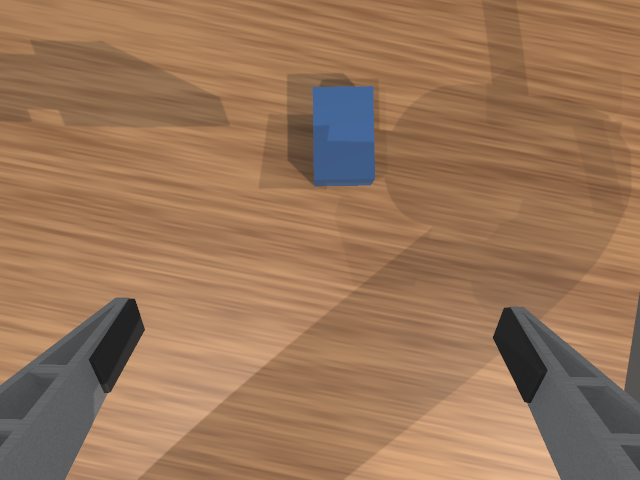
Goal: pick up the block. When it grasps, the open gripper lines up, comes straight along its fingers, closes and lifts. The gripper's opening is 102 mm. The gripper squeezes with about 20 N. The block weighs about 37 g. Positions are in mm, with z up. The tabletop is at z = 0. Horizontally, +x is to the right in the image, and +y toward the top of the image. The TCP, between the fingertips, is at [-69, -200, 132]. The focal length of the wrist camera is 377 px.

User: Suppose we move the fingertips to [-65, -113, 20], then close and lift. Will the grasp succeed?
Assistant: Yes.
